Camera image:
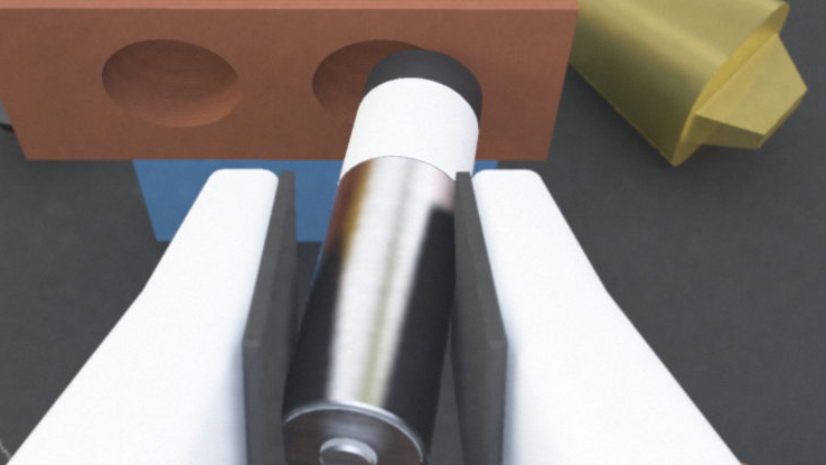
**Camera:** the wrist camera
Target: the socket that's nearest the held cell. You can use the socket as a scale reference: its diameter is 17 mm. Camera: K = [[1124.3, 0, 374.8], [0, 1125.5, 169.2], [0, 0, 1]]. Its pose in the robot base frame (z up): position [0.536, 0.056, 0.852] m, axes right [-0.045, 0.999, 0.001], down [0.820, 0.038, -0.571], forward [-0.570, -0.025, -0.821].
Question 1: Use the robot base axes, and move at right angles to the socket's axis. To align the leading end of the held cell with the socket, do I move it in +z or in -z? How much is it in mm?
1.3 mm -z
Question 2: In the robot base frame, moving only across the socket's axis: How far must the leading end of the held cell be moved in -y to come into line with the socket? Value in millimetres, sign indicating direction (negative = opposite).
5.1
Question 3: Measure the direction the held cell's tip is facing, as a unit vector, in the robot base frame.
[-0.97, 0.12, -0.20]
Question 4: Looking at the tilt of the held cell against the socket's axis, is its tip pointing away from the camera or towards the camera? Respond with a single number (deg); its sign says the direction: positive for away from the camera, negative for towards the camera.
12
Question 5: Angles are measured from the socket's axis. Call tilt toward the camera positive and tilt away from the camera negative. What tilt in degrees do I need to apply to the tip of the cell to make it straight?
+12°
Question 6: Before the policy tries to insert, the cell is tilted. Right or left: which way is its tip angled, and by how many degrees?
Right, 9 degrees
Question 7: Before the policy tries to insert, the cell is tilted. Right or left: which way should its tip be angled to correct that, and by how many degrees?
Left, 9 degrees
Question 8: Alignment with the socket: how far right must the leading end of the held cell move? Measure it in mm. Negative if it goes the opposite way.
-5.1
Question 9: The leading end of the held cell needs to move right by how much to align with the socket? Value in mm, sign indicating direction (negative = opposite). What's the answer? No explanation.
-5.1
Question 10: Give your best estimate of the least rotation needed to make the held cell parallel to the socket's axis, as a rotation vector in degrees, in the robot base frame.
[-1, 12, 9]
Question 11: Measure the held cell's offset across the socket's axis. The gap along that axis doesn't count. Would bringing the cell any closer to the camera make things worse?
Yes
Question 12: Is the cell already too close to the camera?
Yes
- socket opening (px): x=381, y=85
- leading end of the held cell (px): x=423, y=94
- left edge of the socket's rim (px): x=312, y=86
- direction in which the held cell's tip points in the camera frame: [0.16, -0.68, 0.72]
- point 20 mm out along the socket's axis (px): x=381, y=224
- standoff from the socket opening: 2.5 mm
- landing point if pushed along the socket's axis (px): x=423, y=78
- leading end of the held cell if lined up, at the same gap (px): x=381, y=101
